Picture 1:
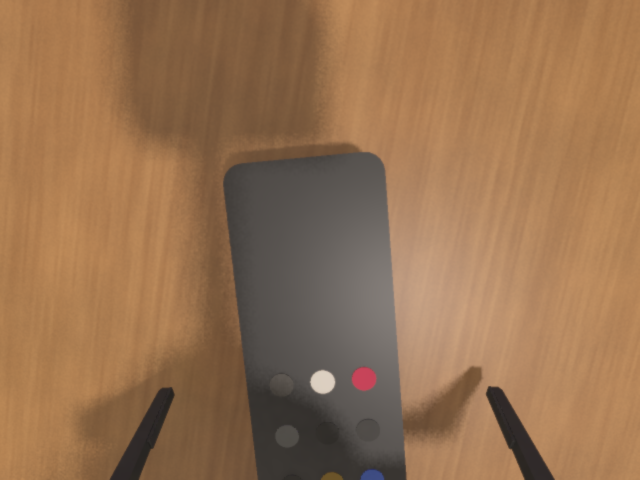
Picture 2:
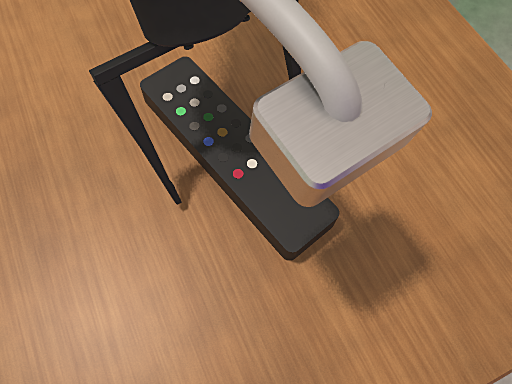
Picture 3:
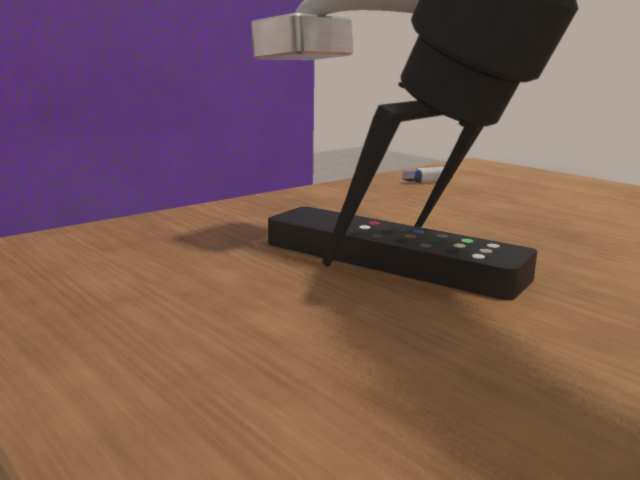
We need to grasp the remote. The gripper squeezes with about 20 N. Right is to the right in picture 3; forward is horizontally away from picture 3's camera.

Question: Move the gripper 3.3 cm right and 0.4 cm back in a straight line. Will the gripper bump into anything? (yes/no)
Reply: no
